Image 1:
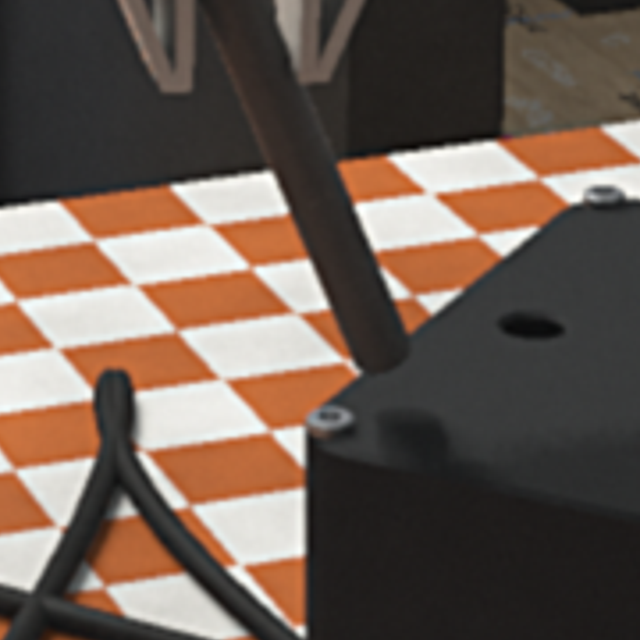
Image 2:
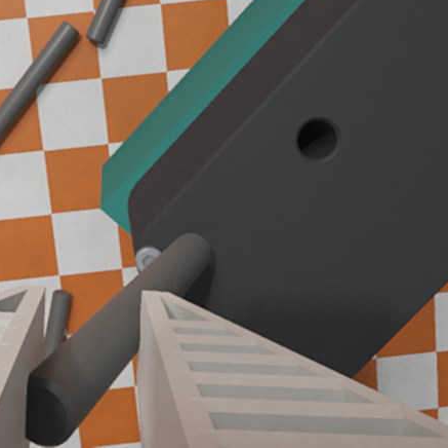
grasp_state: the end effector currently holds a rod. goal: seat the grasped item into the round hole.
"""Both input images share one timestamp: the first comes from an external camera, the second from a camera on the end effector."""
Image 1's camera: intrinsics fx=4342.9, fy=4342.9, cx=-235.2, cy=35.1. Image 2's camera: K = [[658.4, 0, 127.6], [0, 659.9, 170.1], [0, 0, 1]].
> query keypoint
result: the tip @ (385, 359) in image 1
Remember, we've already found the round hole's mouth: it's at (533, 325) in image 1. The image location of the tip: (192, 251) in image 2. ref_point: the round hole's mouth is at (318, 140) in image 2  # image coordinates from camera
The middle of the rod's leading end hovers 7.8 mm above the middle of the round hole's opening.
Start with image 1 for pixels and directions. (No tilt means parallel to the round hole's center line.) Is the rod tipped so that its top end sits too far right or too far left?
left
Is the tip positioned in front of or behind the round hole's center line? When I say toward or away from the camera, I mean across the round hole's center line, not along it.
in front
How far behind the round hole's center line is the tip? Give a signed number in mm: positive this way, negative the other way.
-31.4
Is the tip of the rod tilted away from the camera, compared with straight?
Yes
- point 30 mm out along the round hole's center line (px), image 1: (537, 131)
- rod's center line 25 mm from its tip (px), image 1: (321, 209)
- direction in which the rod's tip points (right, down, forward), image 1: [0.40, 0.85, 0.36]
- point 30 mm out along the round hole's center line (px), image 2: (370, 158)
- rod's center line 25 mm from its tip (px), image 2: (159, 286)
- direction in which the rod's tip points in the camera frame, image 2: [0.33, -0.14, 0.93]
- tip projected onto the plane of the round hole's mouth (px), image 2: (187, 242)
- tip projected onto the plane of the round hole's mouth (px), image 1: (384, 410)
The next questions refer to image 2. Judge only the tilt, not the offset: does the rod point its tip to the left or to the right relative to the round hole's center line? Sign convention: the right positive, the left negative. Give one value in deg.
+21
